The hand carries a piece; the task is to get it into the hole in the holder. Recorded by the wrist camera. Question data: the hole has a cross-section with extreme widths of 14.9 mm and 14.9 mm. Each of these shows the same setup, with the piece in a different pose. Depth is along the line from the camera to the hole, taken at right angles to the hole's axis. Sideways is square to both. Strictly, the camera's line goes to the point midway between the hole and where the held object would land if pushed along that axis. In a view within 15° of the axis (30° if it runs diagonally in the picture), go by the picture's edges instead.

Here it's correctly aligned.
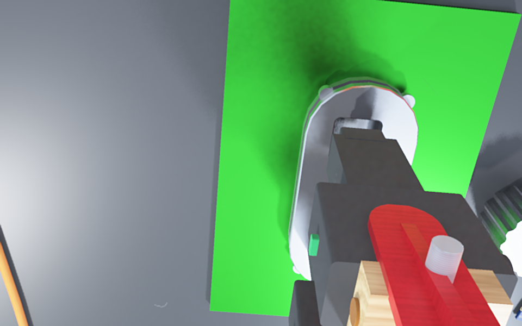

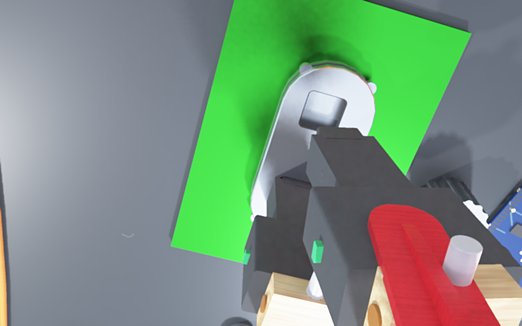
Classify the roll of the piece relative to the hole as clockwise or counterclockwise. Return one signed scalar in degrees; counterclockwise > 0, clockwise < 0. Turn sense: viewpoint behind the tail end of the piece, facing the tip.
11
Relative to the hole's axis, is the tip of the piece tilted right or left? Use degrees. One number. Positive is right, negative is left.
-8
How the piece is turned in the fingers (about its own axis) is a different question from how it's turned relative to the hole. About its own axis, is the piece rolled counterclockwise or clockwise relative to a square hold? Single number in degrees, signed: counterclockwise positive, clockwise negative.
0
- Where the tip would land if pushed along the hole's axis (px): (321,101)
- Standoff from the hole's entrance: 40 mm

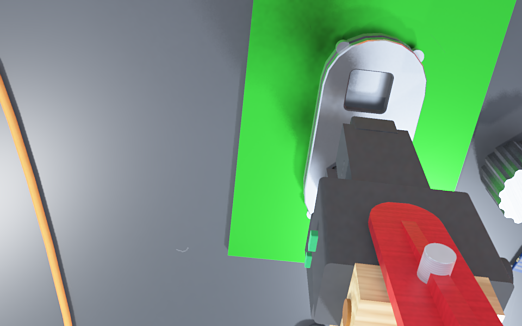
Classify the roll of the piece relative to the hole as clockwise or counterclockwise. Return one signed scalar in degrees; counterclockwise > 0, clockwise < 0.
1
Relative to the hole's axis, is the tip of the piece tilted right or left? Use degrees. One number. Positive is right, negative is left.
4
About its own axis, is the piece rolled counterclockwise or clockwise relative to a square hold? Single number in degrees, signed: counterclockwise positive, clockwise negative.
0
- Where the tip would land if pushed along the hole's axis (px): (356,104)
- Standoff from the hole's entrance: 27 mm

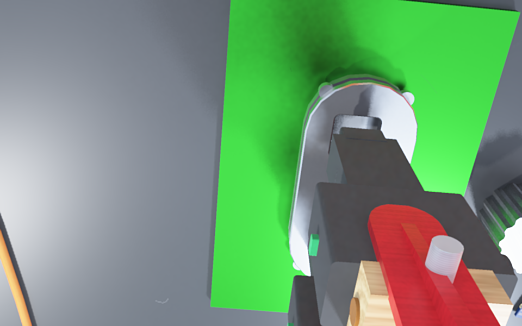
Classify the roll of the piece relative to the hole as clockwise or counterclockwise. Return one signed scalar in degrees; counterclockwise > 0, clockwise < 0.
0
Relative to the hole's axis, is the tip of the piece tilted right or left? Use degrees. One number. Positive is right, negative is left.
0
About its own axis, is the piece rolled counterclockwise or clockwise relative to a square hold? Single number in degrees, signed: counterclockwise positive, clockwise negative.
0
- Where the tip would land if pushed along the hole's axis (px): (354,138)
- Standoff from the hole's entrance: 6 mm

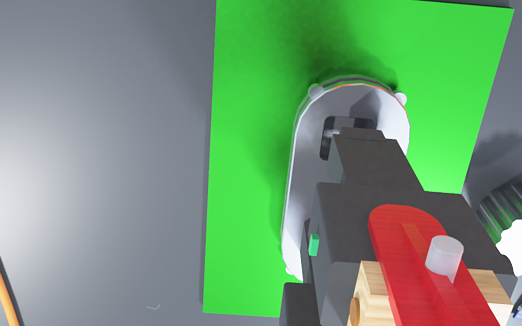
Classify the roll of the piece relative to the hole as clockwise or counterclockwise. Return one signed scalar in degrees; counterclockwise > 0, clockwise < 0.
-1
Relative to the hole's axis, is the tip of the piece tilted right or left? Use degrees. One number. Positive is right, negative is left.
0
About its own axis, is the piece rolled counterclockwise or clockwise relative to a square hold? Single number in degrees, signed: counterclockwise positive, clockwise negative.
0
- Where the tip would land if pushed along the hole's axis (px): (356,144)
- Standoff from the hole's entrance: 2 mm

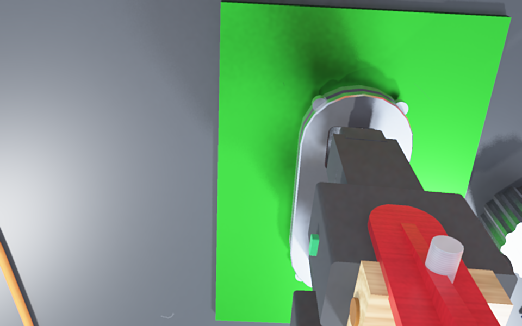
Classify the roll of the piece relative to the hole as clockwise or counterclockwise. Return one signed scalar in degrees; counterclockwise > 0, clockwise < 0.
-2
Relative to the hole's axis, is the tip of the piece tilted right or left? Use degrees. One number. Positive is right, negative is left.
0
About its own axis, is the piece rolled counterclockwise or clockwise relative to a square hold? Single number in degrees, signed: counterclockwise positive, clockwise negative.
0
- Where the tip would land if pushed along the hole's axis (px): (355,141)
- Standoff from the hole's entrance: 4 mm

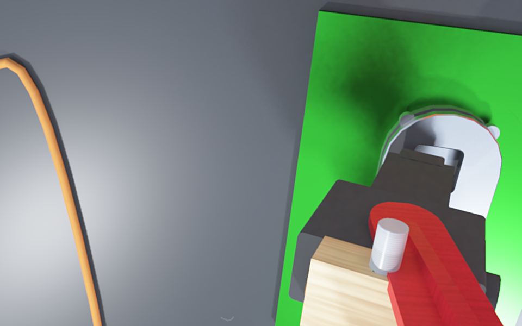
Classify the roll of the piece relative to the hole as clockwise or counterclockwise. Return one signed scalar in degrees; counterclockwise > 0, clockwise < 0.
0
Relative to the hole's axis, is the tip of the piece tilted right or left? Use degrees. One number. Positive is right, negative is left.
11
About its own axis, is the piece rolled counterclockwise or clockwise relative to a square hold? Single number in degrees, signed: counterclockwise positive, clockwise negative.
1
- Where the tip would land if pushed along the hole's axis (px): (417,166)
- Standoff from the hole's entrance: 4 mm
